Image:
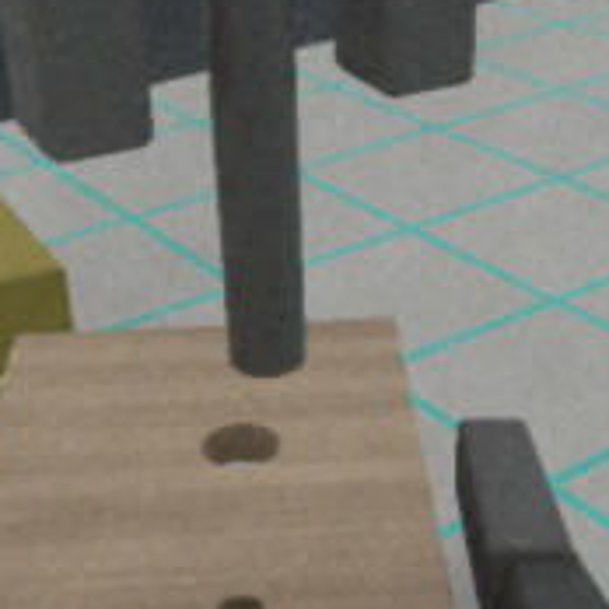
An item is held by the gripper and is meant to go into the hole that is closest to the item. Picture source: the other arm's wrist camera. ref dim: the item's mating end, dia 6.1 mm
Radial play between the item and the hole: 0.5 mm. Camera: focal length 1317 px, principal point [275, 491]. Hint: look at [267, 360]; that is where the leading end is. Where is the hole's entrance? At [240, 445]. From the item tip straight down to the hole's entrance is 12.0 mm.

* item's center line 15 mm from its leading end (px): [257, 175]
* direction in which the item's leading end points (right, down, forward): [0.04, 0.82, 0.57]
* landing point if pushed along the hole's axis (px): [274, 487]
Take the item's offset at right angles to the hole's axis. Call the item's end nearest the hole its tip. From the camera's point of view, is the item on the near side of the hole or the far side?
The near side.
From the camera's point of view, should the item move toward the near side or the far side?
Toward the far side.
